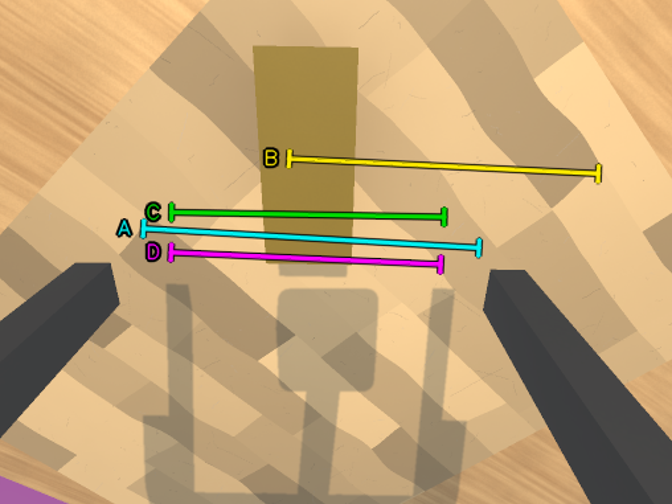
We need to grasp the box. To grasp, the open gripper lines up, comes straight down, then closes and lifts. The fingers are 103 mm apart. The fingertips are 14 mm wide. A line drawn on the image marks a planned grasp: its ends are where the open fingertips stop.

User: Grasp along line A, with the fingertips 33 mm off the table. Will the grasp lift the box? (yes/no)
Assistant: no
